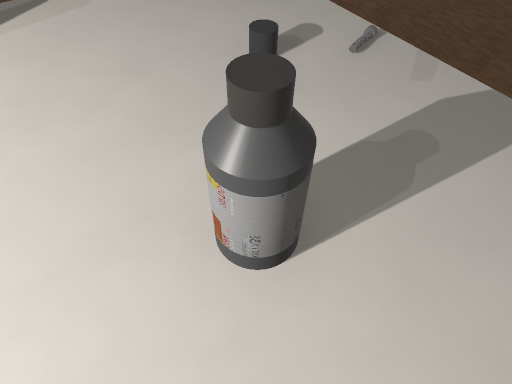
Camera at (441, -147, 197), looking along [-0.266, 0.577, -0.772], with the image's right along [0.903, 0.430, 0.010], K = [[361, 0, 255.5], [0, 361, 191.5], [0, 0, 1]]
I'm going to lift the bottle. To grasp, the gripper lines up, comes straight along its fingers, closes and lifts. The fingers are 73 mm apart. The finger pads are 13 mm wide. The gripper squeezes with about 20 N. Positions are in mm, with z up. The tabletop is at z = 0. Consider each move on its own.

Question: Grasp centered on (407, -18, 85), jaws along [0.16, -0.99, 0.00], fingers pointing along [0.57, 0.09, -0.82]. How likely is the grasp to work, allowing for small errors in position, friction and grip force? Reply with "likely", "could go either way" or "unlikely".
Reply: could go either way

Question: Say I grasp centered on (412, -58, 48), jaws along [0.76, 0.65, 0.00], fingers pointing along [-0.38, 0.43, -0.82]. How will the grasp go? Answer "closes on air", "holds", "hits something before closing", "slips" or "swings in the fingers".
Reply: closes on air

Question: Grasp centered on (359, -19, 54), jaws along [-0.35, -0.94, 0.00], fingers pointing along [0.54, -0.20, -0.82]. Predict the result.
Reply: The fingers miss it, and close on air.

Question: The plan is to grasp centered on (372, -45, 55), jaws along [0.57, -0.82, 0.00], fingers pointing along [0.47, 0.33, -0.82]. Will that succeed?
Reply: No

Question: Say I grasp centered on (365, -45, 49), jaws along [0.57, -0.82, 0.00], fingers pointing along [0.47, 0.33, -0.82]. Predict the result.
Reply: It slips out as the fingers close.

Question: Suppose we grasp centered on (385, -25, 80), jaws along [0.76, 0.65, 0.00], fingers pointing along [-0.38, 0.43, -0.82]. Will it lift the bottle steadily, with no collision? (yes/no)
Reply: yes

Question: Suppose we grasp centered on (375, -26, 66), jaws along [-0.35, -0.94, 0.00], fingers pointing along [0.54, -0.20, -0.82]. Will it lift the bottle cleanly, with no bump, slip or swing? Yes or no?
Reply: Yes

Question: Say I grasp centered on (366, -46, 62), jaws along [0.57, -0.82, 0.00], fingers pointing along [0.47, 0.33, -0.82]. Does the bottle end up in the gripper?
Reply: No

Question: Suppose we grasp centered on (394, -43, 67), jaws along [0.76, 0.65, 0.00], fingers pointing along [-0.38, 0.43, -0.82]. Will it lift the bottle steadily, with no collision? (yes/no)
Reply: yes
